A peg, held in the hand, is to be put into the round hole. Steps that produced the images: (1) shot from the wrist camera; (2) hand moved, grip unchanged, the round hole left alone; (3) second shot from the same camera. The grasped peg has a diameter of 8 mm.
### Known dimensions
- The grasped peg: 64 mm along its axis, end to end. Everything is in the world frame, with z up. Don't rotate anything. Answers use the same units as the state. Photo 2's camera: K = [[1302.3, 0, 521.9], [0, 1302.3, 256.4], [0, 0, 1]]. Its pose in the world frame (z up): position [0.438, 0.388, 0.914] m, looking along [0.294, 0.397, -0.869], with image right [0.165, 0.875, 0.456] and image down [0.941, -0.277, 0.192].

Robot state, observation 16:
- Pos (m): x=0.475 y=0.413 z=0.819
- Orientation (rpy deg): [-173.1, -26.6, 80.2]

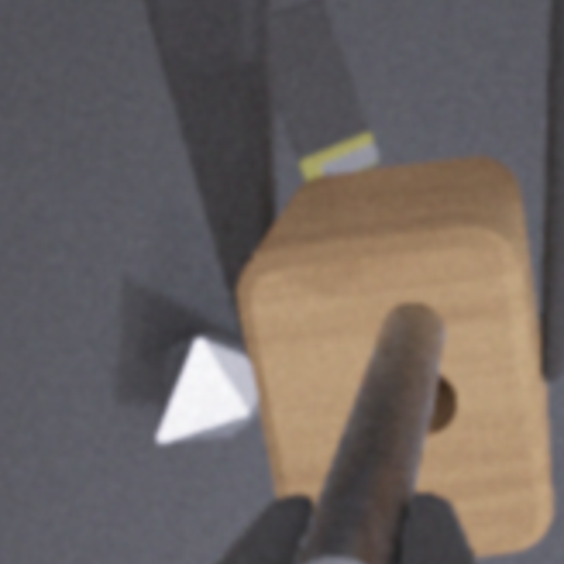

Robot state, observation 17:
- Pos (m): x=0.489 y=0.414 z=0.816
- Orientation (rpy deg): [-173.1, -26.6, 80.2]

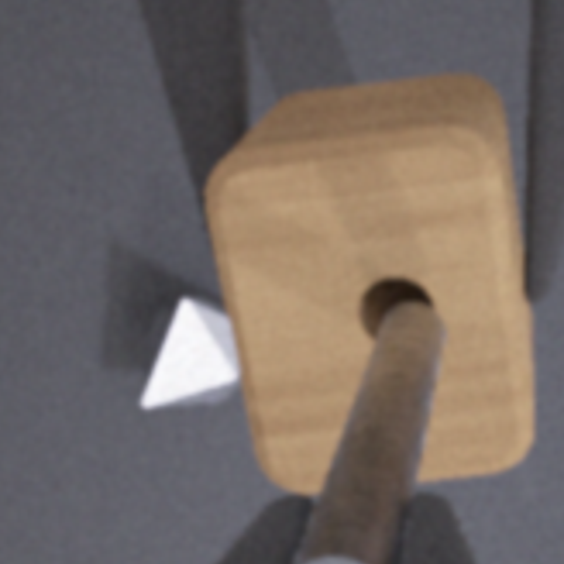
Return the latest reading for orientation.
[-173.1, -26.6, 80.2]
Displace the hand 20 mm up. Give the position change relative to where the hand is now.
x=0.000 y=0.000 z=0.020
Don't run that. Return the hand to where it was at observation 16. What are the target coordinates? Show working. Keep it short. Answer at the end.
Now at x=0.489 y=0.414 z=0.816
Move by x=-0.014 y=-0.001 z=0.003
x: 0.489 - 0.014 = 0.475
y: 0.414 - 0.001 = 0.413
z: 0.816 + 0.003 = 0.819
Answer: x=0.475 y=0.413 z=0.819
